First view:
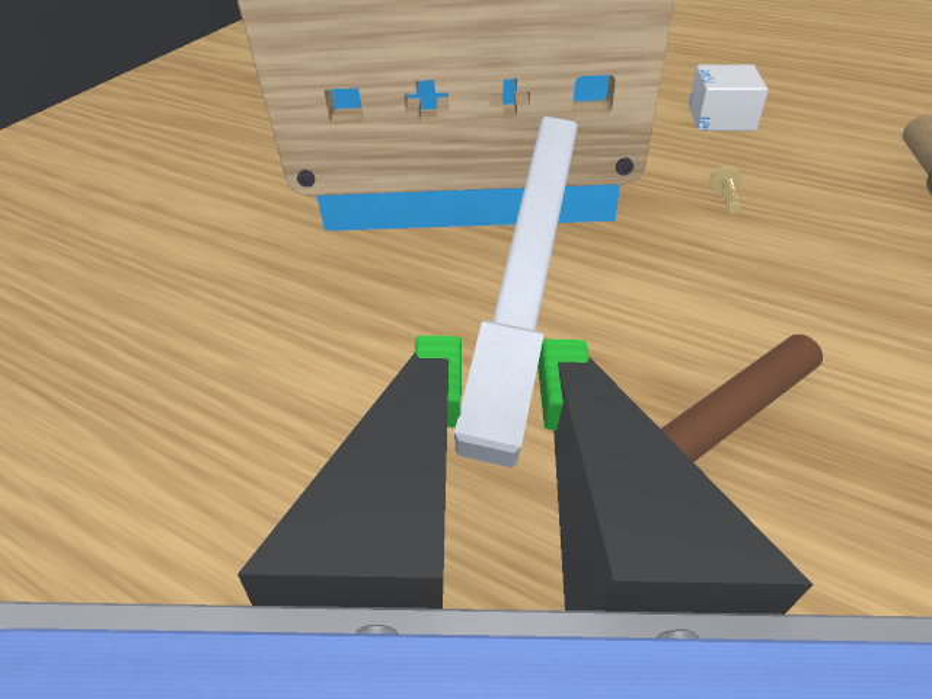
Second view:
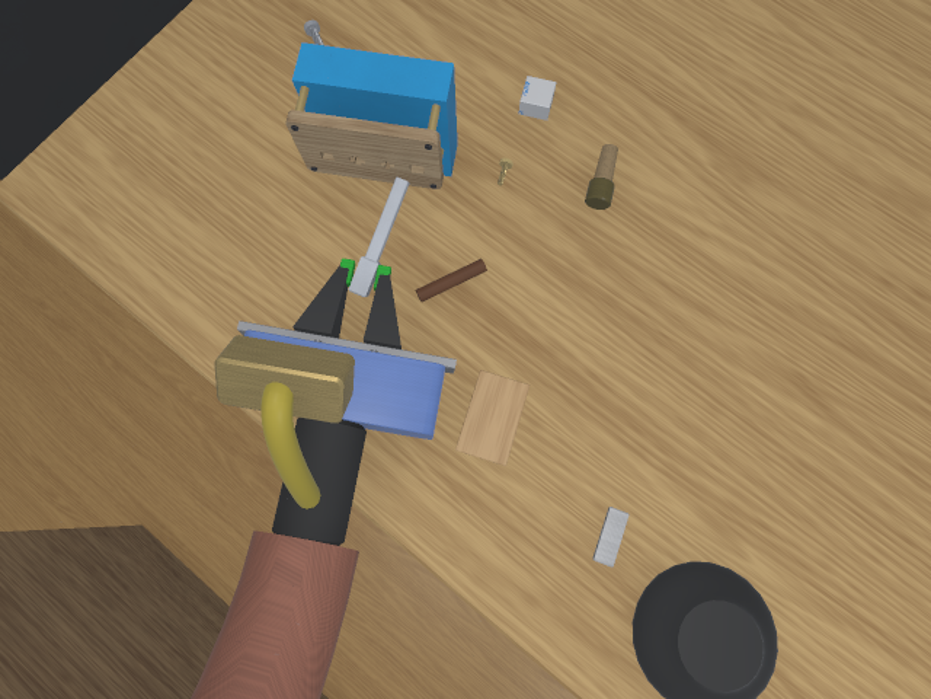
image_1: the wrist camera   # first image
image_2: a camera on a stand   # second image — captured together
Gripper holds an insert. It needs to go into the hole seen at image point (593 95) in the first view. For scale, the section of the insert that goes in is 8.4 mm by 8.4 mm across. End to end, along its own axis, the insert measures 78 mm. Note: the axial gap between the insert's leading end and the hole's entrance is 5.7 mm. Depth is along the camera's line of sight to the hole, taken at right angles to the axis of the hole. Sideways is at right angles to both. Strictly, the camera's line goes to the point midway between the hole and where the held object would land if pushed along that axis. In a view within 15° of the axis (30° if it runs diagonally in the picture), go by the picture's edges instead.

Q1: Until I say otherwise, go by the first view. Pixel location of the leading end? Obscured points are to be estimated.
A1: (557, 132)

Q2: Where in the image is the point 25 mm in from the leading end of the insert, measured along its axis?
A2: (538, 219)

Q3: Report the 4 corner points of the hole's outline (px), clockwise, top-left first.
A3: (575, 76), (616, 74), (611, 114), (572, 115)

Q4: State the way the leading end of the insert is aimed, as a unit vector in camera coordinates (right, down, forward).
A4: [0.23, -0.88, 0.41]

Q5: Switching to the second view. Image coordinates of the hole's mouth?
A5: (416, 169)

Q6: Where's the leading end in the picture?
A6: (403, 180)

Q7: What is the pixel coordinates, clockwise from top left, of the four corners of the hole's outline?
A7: (409, 164), (423, 166), (424, 174), (410, 172)

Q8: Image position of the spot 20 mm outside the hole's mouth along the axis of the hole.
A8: (411, 198)

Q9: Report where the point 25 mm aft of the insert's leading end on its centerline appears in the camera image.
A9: (388, 217)

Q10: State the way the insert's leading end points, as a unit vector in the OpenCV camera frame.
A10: [0.38, -0.92, -0.11]

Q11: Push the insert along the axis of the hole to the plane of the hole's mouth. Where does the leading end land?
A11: (404, 172)

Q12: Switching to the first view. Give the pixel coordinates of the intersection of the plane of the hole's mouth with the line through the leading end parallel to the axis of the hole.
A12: (555, 121)

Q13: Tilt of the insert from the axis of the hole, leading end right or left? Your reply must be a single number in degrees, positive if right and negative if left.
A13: 19

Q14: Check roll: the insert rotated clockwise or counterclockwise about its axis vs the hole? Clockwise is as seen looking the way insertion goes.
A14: Clockwise

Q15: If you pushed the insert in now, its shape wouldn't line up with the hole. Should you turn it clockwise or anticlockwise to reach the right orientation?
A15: Turn it anticlockwise.

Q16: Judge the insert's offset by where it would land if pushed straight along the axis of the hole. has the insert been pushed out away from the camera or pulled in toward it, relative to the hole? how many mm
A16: pushed out away from the camera, 2.8 mm

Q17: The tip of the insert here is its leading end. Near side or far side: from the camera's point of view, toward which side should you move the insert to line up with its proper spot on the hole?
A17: Near side

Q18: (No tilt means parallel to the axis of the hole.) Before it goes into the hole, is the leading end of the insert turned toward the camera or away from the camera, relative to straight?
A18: toward

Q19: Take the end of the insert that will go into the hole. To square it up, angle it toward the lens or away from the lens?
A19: Away from the lens

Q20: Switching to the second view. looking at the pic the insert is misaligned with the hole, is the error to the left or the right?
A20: to the left

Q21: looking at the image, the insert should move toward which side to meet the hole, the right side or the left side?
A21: the right side
